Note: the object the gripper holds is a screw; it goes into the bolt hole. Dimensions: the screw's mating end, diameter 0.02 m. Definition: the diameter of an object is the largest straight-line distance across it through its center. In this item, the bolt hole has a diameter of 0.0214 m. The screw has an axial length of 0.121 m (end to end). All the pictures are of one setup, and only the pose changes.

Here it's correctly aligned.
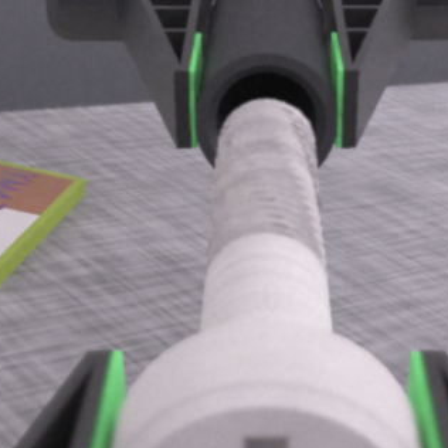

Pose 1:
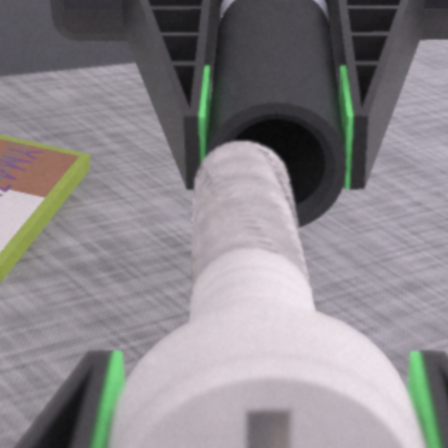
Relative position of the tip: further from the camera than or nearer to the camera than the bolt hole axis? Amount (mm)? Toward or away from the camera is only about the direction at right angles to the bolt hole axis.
0 mm
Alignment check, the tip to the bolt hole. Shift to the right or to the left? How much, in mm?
Right, 7 mm
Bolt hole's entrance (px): [275, 169]
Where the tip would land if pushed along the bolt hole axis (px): [242, 167]
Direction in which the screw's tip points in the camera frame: [-0.03, -0.44, 0.90]
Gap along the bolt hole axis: 8 mm

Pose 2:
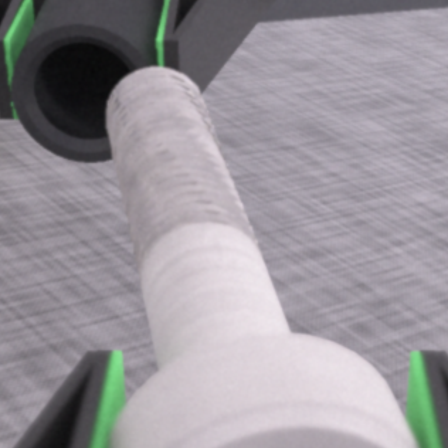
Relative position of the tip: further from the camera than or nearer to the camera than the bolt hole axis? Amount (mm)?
Nearer, 6 mm
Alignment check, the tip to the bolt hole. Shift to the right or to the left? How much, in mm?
Left, 14 mm
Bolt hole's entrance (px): [84, 96]
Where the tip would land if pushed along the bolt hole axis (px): [158, 91]
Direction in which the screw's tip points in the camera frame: [-0.18, -0.58, 0.79]
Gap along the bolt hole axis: 11 mm

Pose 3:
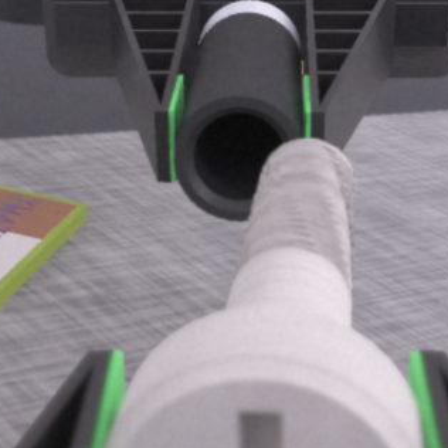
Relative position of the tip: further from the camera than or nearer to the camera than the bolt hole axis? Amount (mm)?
Nearer, 6 mm
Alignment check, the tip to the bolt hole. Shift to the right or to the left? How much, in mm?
Left, 15 mm
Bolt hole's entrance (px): [239, 160]
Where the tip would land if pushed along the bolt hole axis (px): [305, 137]
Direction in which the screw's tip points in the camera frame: [0.09, -0.44, 0.89]
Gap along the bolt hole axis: 28 mm

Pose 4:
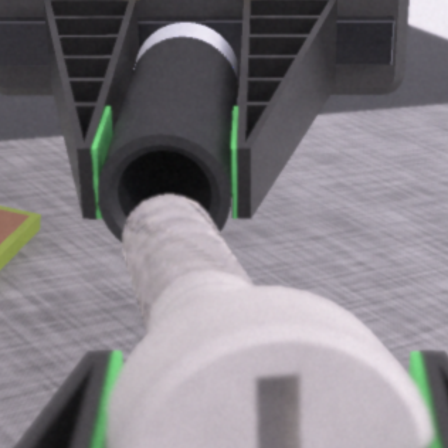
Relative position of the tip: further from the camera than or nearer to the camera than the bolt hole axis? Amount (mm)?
0 mm
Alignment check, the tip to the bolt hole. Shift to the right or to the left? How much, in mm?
Left, 2 mm
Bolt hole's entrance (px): [164, 198]
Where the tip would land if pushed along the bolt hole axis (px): [174, 198]
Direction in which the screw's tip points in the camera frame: [-0.17, -0.32, 0.93]
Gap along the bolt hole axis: 22 mm

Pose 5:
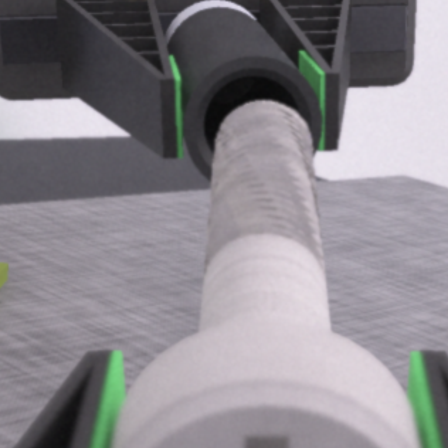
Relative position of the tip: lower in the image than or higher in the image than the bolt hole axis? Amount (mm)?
0 mm
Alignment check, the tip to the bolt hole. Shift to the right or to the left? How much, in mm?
0 mm
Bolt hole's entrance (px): [253, 127]
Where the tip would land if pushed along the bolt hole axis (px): [253, 127]
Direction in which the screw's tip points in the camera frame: [0.01, -0.52, 0.86]
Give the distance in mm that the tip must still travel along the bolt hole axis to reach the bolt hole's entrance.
Hard to tell from nearly end-on: probably 4 to 31 mm. A side view would settle it.
